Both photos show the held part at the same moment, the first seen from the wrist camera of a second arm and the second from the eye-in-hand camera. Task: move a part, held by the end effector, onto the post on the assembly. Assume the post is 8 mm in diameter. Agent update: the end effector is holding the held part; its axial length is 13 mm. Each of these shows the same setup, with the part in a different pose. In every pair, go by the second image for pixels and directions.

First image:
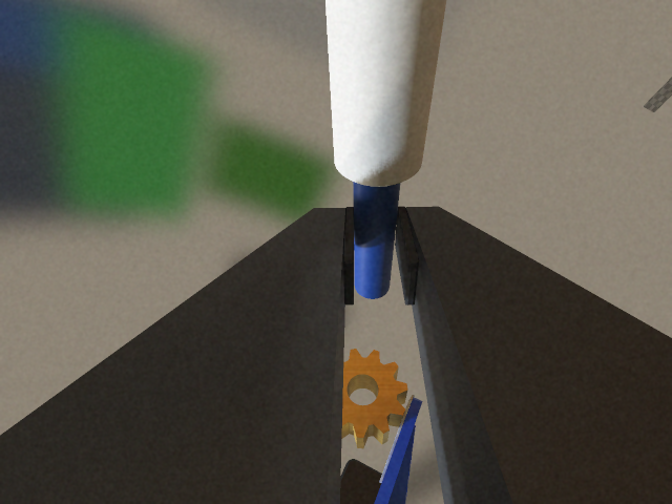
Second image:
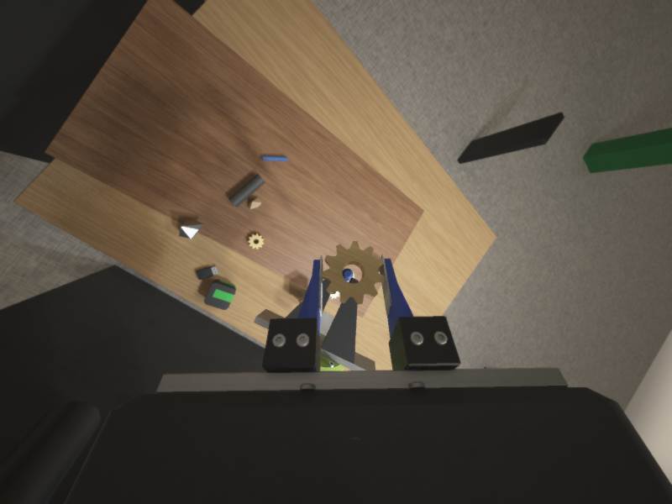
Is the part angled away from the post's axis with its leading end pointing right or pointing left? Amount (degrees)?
0°
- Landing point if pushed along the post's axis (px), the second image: (347, 278)
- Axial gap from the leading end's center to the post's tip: 50.4 mm

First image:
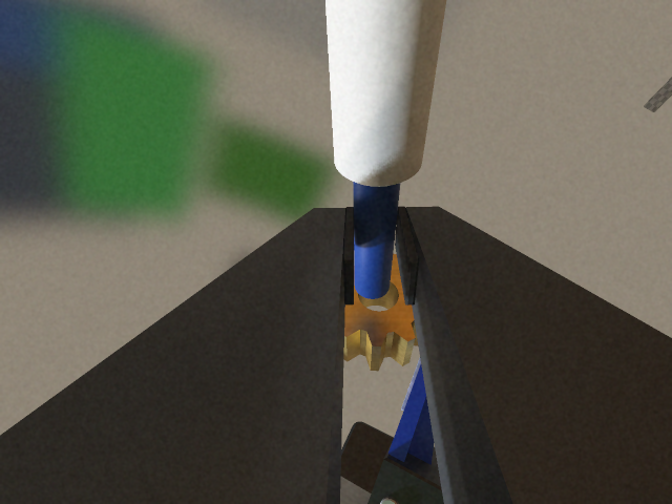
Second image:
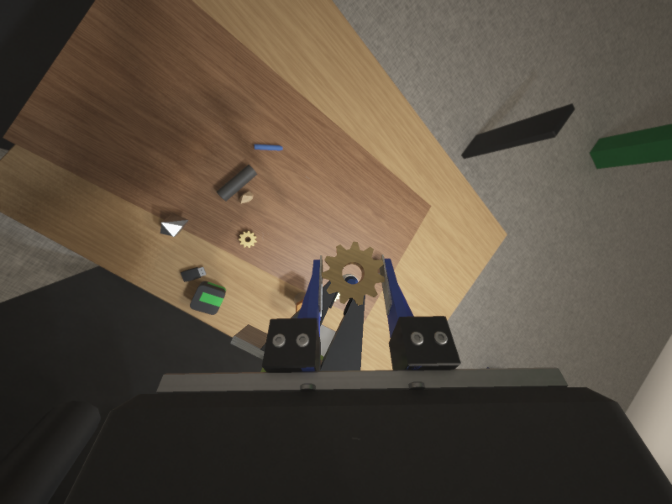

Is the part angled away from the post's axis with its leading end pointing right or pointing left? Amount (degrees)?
0°
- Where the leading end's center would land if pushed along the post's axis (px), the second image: (350, 275)
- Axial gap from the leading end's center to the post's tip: 7.4 mm

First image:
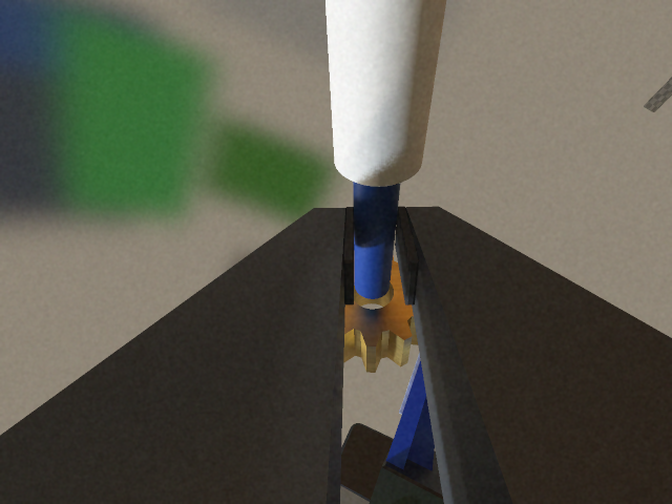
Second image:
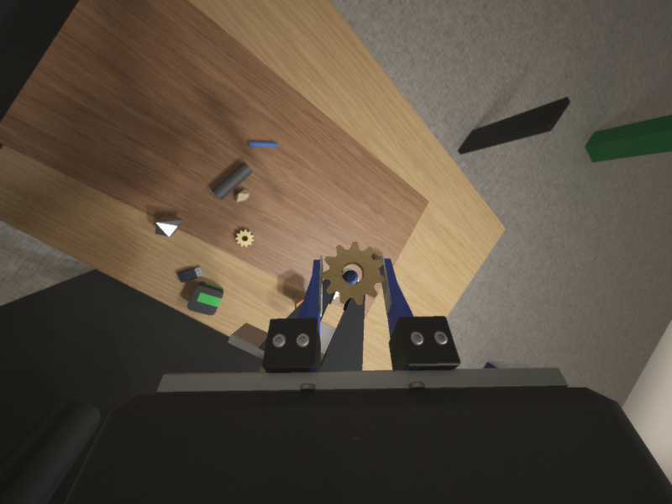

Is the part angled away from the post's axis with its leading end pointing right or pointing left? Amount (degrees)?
Right, 1°
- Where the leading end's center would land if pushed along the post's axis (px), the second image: (351, 274)
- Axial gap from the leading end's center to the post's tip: 2.8 mm

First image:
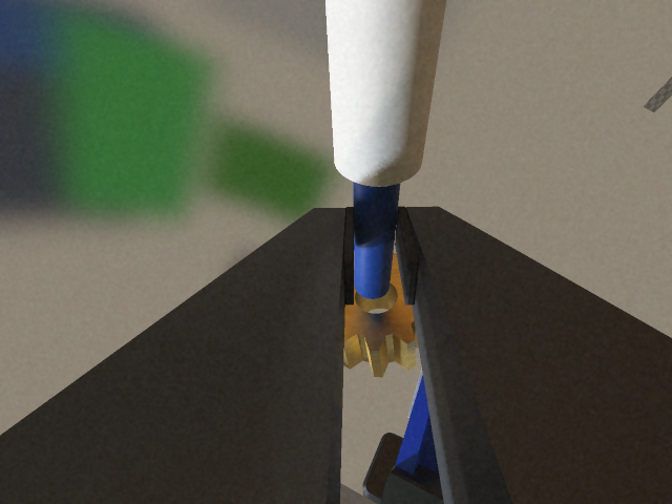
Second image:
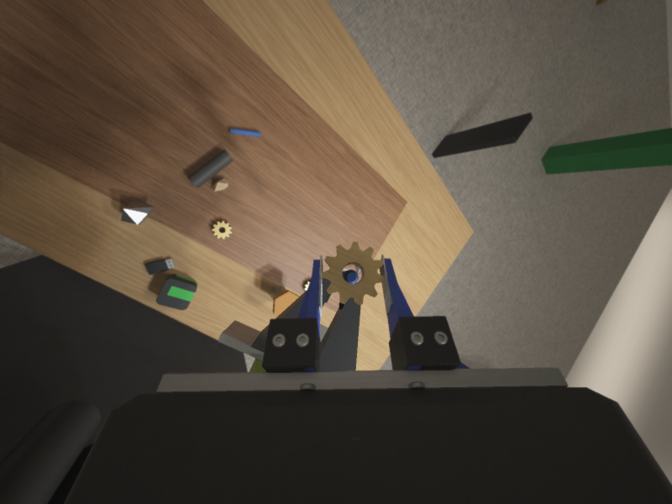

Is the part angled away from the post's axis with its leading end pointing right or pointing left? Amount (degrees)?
Right, 7°
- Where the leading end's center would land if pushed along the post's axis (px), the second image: (350, 274)
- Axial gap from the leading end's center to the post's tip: 4.0 mm

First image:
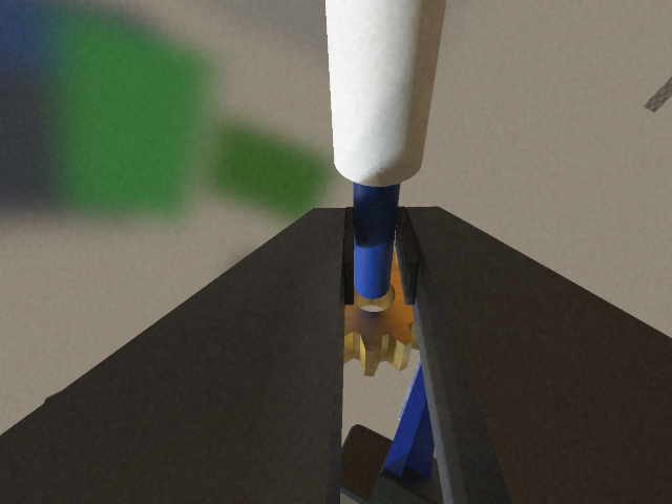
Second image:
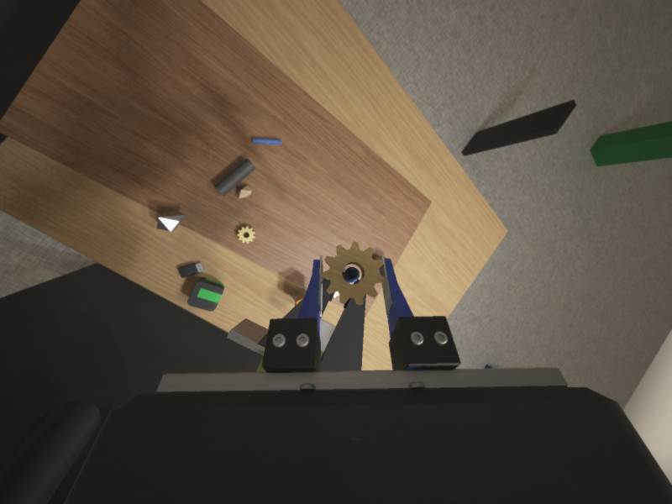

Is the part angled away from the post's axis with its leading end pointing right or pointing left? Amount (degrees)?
0°
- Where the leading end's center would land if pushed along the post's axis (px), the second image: (351, 274)
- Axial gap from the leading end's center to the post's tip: 1.4 mm
